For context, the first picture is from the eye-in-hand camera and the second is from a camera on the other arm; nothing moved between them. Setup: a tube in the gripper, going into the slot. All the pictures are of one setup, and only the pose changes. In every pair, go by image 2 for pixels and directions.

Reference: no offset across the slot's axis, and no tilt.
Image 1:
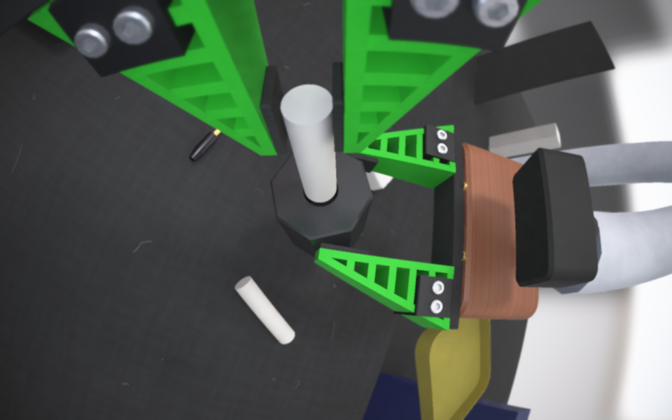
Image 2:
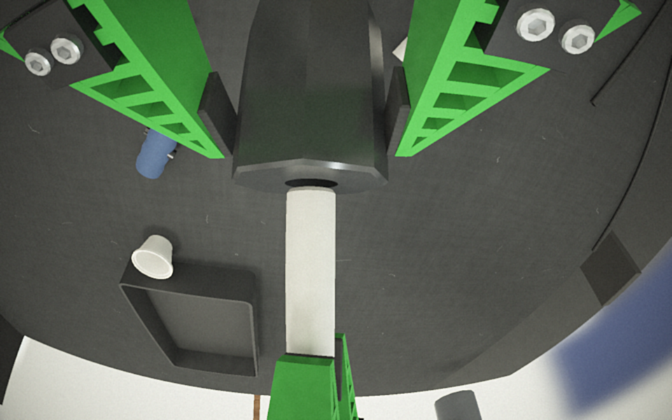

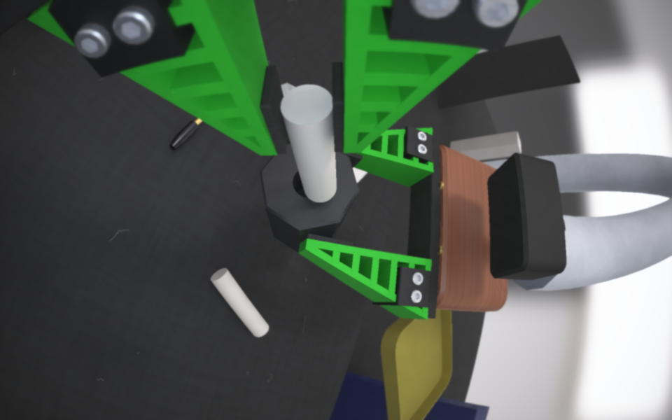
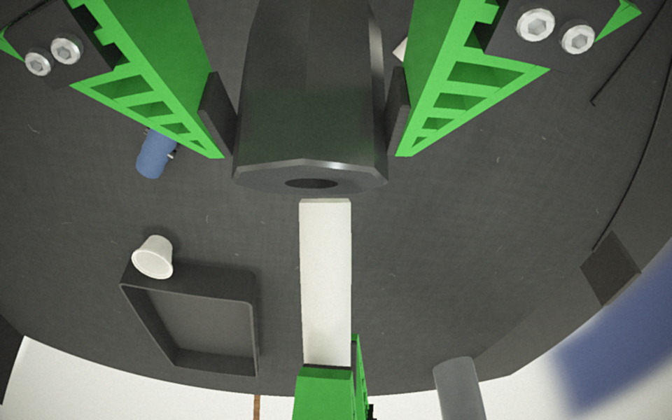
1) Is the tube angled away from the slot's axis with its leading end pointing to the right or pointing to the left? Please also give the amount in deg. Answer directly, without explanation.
left, 1°
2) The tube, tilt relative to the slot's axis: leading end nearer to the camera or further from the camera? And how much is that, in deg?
nearer, 8°

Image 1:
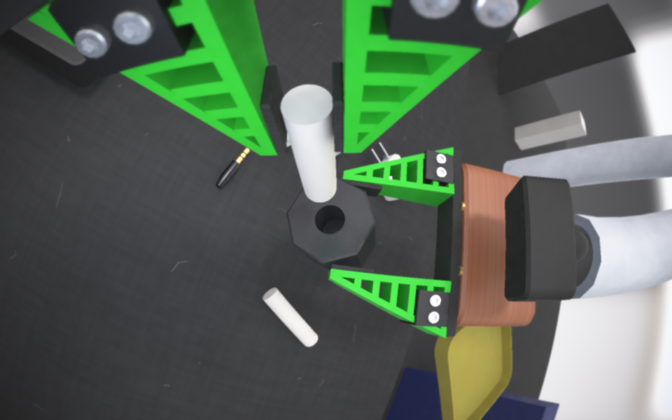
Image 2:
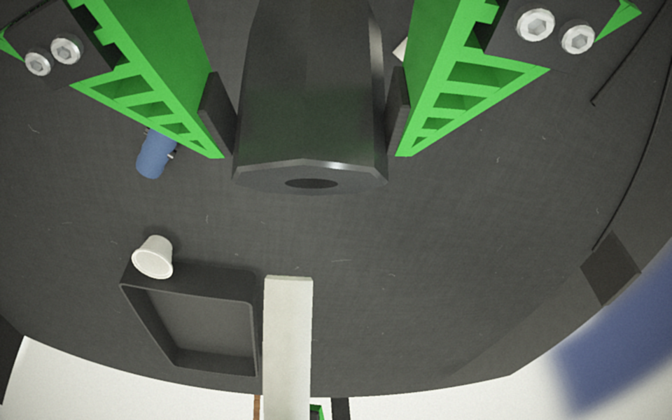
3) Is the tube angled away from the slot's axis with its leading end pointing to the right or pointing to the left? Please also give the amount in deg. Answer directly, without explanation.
right, 2°
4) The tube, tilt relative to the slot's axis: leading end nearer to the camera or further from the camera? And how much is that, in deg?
further, 6°
